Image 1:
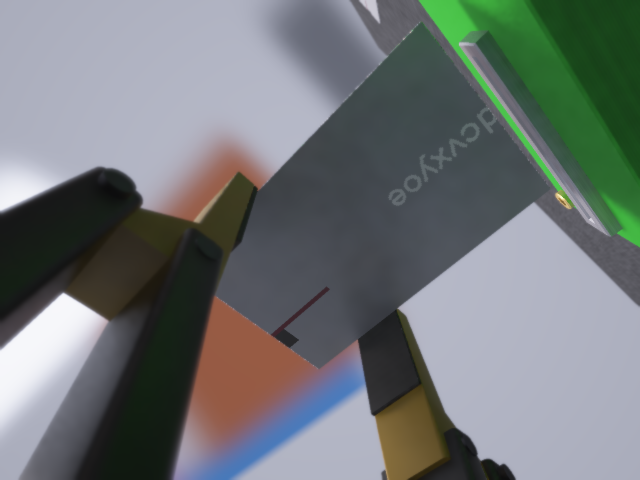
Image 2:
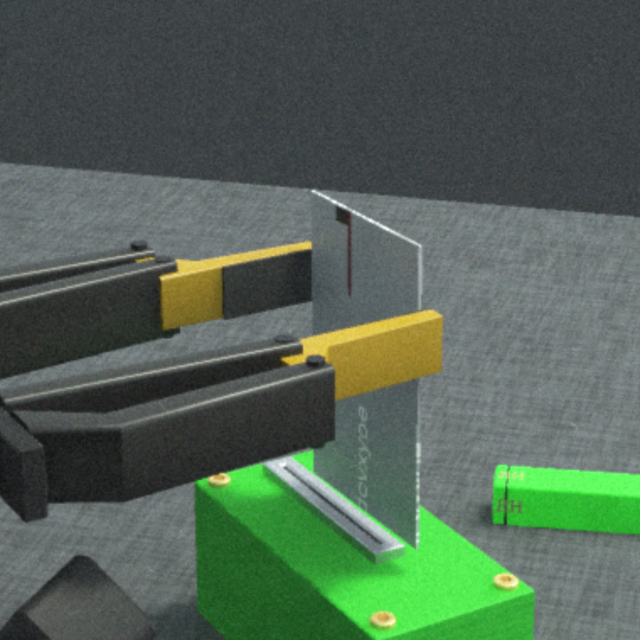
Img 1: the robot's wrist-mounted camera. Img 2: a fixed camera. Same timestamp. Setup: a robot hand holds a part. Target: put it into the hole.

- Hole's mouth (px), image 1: (539, 147)
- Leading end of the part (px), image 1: (492, 112)
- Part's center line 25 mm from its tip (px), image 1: (410, 185)
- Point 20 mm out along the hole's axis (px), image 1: (470, 202)
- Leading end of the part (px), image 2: (364, 510)
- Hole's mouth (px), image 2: (330, 501)
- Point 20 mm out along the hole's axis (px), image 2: (330, 438)
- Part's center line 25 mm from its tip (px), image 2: (364, 428)
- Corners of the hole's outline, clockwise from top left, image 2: (283, 466), (287, 465), (382, 540), (378, 541)
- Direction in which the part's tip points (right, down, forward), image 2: [0.02, 0.95, 0.33]
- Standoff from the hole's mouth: 3.1 mm
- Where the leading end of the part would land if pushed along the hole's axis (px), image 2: (364, 520)
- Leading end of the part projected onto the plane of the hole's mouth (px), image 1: (503, 103)

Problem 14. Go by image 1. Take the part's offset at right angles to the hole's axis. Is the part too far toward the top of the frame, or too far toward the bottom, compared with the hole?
Too far toward the top

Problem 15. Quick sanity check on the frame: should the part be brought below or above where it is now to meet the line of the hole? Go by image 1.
Below

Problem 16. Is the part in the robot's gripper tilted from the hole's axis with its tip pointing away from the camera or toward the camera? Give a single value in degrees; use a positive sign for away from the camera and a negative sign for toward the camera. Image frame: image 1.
-1

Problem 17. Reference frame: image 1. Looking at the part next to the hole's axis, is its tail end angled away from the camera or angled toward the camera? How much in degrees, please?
Away, 1 degree

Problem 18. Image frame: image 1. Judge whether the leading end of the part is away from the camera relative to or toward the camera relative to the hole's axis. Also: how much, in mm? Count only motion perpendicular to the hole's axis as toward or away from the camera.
Toward, 4.3 mm

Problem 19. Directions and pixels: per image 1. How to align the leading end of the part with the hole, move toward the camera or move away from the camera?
Away

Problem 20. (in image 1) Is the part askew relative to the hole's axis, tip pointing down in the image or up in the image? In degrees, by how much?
Up, 1 degree

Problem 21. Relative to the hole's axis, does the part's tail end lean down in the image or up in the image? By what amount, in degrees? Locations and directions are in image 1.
Down, 1 degree

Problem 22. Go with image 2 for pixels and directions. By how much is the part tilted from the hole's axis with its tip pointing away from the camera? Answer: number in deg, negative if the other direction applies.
-1
